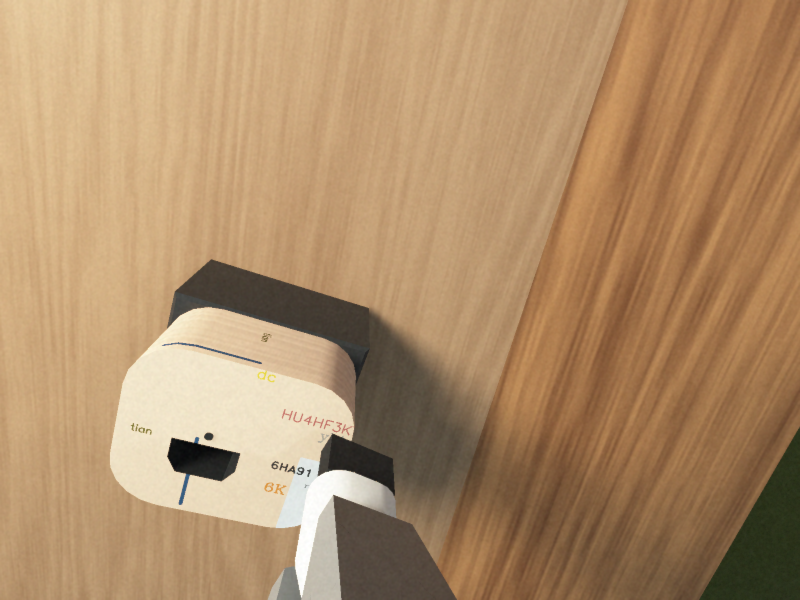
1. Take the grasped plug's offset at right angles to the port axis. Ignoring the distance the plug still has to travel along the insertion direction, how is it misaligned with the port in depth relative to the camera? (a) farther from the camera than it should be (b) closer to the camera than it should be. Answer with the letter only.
b
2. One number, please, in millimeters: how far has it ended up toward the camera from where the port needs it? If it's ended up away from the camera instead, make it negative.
+13 mm
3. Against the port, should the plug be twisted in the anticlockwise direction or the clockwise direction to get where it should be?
anticlockwise
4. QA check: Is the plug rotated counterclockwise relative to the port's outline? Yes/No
No
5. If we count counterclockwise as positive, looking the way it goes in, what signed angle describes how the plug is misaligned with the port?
-10°
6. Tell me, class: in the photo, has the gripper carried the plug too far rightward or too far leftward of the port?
It has carried it too far rightward.
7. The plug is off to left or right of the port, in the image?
Right
